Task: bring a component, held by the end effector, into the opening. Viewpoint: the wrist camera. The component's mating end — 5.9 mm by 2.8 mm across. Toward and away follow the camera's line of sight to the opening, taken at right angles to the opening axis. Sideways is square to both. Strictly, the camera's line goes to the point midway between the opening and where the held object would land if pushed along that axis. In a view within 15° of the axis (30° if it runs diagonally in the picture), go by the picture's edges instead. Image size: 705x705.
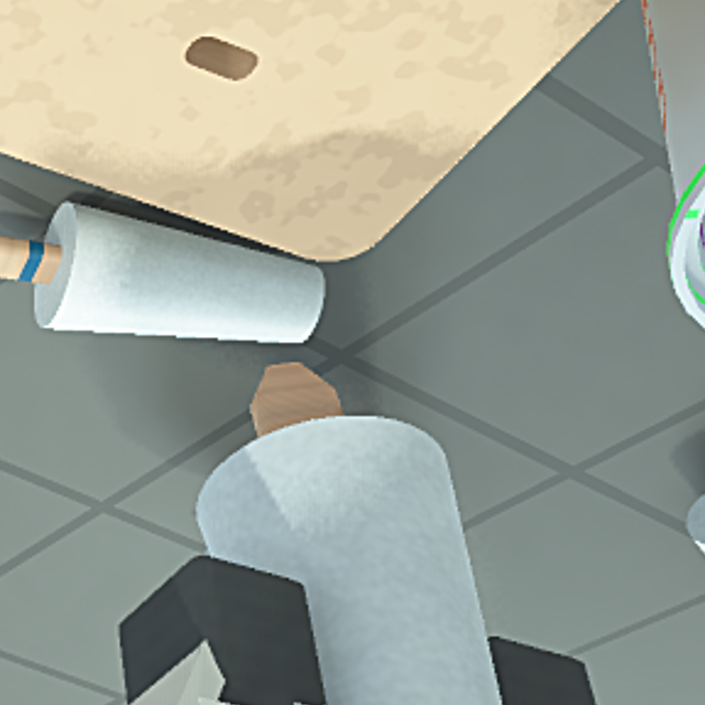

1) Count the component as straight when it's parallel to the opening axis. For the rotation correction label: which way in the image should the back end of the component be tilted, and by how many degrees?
Left, 3.8°

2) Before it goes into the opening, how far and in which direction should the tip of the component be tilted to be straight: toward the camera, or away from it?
3.7° toward the camera

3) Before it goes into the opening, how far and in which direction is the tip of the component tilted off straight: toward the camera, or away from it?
3.7° away from the camera

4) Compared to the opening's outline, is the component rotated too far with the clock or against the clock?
against
